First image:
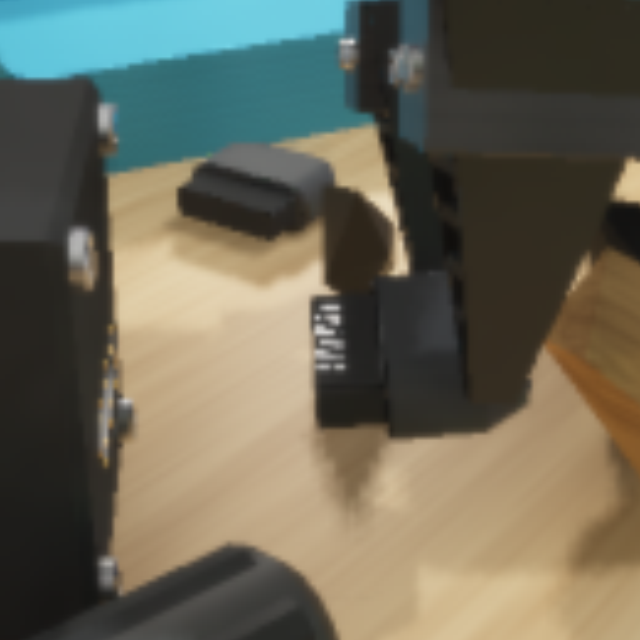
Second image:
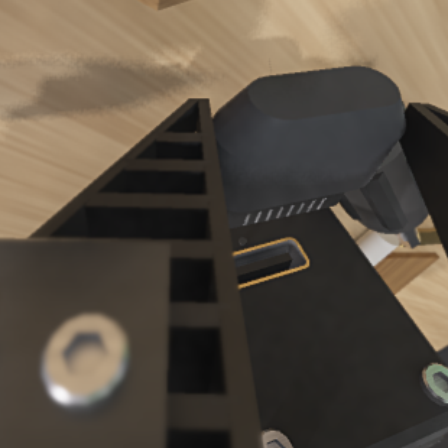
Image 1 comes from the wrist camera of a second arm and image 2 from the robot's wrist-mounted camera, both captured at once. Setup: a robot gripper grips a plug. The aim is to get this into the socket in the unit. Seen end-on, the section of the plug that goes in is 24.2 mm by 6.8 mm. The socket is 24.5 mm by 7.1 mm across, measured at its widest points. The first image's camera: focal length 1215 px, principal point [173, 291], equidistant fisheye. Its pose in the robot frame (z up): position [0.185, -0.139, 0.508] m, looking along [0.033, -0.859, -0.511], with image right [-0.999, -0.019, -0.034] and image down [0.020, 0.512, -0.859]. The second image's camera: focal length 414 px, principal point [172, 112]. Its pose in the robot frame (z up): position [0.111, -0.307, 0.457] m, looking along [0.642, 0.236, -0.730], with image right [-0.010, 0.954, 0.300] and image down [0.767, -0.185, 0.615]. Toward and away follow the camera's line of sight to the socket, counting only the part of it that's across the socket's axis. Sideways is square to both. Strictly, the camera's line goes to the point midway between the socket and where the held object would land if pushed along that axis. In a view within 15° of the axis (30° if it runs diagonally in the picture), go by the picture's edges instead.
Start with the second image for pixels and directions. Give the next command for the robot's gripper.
Tilt the plug's tail end 6 degrees left and 3 degrees farther from the camera, pivoting on its leading end. Shift the plug 3.7 mm farther from the camera. Then slide it straight in.
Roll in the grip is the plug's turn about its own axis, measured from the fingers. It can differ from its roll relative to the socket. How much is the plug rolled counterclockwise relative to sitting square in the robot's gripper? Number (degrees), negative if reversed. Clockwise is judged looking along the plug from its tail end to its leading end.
+17
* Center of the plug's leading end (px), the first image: [313, 360]
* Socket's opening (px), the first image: [108, 390]
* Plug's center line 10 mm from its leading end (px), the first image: [387, 354]
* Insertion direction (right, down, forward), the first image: [-1.00, 0.01, 0.04]
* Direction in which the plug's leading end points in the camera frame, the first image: [-0.99, 0.08, 0.13]
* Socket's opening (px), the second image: [254, 264]
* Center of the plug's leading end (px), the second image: [273, 202]
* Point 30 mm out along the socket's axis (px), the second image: [278, 178]
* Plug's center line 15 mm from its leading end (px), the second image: [298, 149]
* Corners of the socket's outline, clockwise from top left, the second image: [199, 265], [293, 238], [308, 264], [210, 293]
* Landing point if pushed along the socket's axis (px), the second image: [251, 279]
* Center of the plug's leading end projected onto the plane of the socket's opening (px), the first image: [108, 362]
